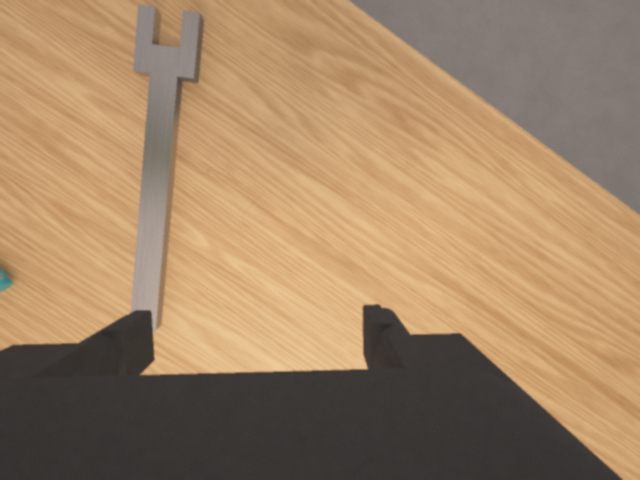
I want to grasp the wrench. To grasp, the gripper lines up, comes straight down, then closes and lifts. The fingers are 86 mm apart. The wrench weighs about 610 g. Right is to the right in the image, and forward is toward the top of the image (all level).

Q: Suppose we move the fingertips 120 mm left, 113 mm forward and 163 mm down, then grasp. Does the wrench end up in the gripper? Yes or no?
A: Yes

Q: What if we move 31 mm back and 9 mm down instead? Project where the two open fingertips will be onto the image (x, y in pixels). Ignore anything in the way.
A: (165, 397) and (359, 392)

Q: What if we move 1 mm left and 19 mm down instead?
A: (169, 321) and (356, 317)

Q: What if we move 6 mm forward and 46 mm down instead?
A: (189, 295) and (352, 291)

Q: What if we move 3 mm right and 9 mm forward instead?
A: (159, 314) and (369, 309)

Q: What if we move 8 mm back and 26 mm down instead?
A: (177, 333) and (355, 328)

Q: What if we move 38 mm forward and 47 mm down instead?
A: (188, 234) and (352, 230)

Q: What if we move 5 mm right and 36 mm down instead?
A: (193, 311) and (364, 307)
